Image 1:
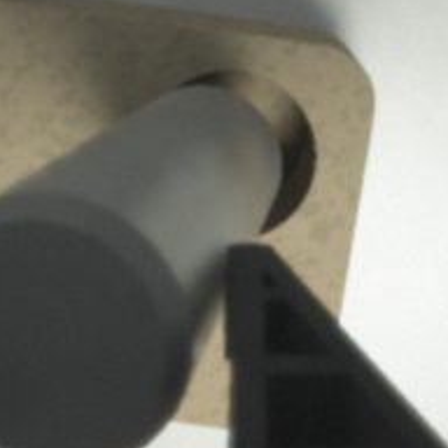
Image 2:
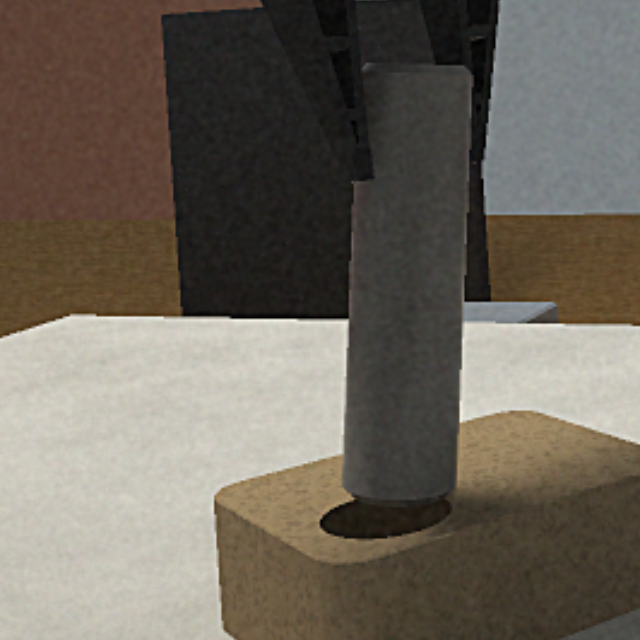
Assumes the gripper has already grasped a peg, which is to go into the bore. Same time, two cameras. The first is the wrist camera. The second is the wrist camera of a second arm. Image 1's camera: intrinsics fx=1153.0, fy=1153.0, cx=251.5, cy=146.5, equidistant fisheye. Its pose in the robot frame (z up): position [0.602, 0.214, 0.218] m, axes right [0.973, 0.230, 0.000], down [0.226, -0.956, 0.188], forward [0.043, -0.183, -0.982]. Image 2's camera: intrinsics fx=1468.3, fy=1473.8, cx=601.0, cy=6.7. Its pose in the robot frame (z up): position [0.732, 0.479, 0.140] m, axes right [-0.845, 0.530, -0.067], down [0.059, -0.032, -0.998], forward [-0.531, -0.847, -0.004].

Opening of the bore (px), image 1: [229, 157]
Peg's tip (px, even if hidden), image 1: [204, 162]
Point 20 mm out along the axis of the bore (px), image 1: [227, 183]
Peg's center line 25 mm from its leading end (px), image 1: [178, 190]
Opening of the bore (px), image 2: [386, 514]
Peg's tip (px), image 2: [399, 492]
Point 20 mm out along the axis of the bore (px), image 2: [379, 424]
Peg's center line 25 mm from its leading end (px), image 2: [403, 378]
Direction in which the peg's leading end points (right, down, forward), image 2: [-0.03, 1.00, -0.04]
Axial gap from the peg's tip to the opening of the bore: 3.8 mm
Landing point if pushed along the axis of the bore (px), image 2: [400, 509]
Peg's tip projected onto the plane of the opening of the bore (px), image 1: [205, 157]

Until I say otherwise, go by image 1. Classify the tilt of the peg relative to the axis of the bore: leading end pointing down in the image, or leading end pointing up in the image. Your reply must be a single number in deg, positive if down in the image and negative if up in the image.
2

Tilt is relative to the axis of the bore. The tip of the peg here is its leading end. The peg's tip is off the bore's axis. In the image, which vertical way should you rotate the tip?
Up

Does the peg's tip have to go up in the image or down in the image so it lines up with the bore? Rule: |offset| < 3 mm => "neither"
neither

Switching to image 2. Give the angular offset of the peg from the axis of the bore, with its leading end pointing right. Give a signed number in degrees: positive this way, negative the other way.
-6

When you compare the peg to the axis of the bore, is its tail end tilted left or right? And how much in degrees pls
6 degrees right
